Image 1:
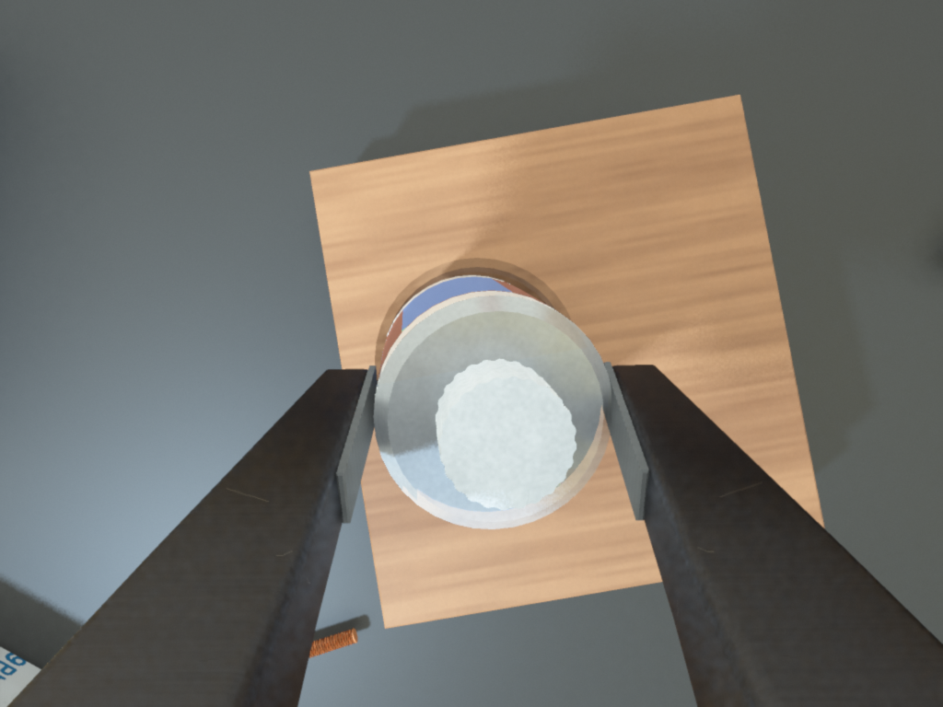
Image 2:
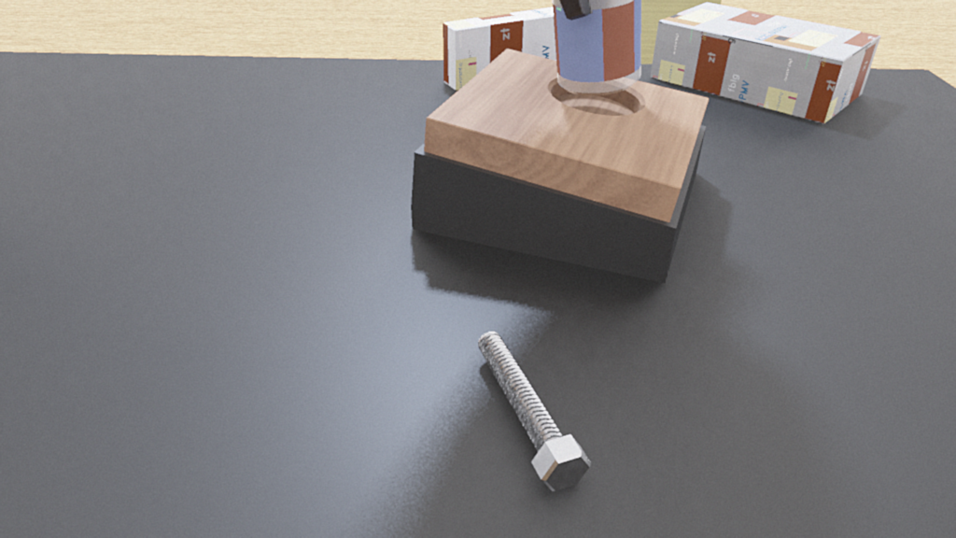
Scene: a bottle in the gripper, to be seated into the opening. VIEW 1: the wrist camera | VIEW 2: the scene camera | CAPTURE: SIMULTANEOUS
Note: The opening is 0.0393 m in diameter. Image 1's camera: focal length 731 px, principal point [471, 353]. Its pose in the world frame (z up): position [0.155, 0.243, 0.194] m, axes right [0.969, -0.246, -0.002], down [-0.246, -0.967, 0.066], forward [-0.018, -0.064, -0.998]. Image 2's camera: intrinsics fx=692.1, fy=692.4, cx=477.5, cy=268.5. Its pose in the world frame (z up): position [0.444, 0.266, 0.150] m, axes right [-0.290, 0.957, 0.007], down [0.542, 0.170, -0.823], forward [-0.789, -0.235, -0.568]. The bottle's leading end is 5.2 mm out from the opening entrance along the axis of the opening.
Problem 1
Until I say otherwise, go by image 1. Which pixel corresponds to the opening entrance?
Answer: [477, 359]
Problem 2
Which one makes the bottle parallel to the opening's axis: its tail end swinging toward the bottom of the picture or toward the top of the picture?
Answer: up
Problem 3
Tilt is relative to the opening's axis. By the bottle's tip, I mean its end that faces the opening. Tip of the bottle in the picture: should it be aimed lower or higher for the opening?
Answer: lower
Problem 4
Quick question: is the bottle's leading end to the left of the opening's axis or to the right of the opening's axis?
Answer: left
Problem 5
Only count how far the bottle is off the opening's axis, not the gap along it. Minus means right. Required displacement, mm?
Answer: -1.3 mm
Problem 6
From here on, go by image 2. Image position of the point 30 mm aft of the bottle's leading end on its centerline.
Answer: [596, 9]
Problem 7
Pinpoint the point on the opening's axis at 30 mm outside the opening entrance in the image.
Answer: [612, 23]
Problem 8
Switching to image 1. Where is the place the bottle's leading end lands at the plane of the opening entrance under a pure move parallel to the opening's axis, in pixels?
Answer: [470, 362]
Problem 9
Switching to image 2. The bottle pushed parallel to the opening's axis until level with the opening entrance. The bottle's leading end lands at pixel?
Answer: [596, 92]
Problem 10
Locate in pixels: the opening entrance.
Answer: [596, 94]
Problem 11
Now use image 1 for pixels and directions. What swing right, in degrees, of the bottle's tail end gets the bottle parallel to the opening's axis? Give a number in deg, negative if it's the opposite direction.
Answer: -6.2
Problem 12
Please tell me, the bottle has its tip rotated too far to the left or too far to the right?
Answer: Too far to the left.
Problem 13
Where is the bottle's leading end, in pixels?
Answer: [470, 361]
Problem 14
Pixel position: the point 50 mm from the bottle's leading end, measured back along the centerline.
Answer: [502, 431]
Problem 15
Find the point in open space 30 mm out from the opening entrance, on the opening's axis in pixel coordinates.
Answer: [474, 353]
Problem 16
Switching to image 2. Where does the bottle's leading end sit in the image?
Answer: [599, 81]
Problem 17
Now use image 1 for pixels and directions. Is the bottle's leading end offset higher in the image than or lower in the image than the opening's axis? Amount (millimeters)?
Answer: lower, 0.6 mm
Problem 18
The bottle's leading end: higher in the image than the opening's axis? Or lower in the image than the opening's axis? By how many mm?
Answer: lower, 0.6 mm
